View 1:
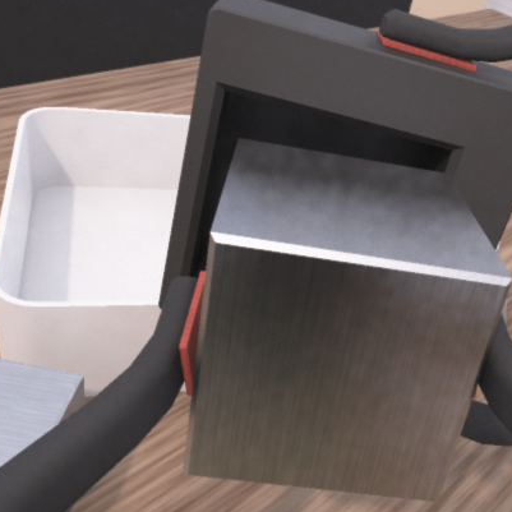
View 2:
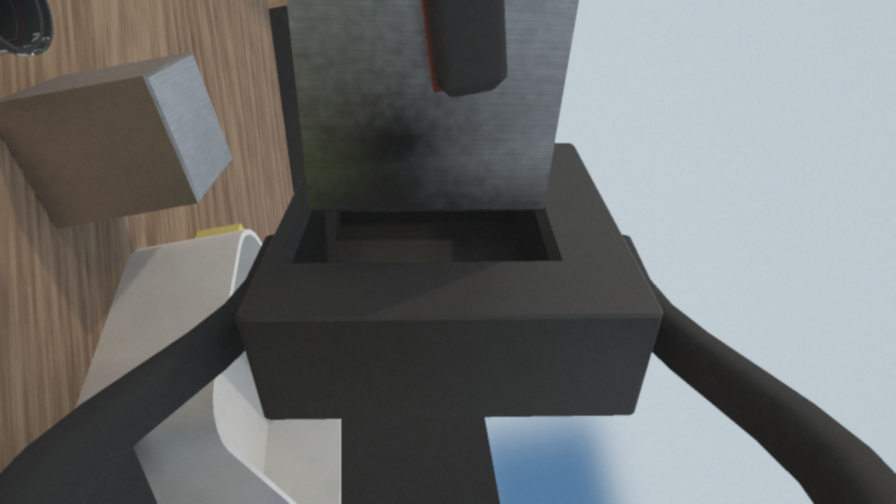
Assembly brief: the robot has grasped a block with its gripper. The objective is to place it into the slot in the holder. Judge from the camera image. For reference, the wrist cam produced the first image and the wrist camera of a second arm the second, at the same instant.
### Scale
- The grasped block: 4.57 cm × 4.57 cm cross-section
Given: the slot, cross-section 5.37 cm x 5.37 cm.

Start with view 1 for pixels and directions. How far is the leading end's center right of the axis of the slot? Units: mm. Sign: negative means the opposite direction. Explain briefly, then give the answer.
Leading end at (325, 250), slot at (312, 229)
Gap along the axis ≈ 9.8 mm
Pushed straight in, it lands at (324, 232)
Its miss has a component of 12.7 px right
Scale that way ≈ 4.11 px/mm
Offset = 12.7 / 4.11 = 3.1 mm
=> 3.1

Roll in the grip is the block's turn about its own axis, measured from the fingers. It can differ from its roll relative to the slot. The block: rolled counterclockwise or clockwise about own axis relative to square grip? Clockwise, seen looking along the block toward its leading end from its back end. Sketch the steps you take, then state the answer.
Across its leading end, its midline runs from (230, 235) to (417, 264)
Square in the fingers, that would run from (230, 251) to (419, 248)
So it's rolled about 10° clockwise
=> clockwise

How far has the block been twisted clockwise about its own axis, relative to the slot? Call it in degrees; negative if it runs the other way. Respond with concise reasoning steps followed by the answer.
Across its leading end, its midline runs from (230, 235) to (417, 264)
Matched to the slot, that would run from (232, 228) to (415, 270)
So it's rolled about 5° counterclockwise
=> -5

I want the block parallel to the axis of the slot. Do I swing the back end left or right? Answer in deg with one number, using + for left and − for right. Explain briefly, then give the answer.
Leading end at (325, 250)
50 mm back along its center line: (336, 371)
If it were straight, that would be at (330, 382)
The difference has a component of 5.8 px right
At about 5.98 px/mm, that's 5.8 / 5.98 = 1.0 mm
Its back end leans asin(1.0 / 50) = 1° that way, so its leading end points left
=> 1

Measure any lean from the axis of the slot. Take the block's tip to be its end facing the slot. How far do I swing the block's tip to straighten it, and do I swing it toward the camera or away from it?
3°, toward the camera

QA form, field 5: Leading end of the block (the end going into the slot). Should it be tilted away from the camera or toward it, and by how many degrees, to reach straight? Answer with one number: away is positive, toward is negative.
-3°

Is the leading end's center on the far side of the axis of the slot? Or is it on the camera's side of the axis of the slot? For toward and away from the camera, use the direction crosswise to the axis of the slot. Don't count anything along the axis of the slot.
far side

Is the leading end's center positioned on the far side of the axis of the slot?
yes
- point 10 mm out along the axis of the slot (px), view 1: (312, 247)
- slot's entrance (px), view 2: (423, 195)
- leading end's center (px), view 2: (422, 163)
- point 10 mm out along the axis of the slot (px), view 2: (422, 157)
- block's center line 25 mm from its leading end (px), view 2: (425, 51)
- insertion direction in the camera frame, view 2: [0.00, 0.83, 0.56]
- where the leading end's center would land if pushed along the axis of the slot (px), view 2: (423, 201)

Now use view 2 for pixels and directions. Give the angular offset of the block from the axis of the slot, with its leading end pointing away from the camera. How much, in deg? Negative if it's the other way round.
0

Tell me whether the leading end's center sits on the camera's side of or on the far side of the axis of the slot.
camera's side

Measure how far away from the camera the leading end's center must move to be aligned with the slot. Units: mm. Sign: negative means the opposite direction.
3.2
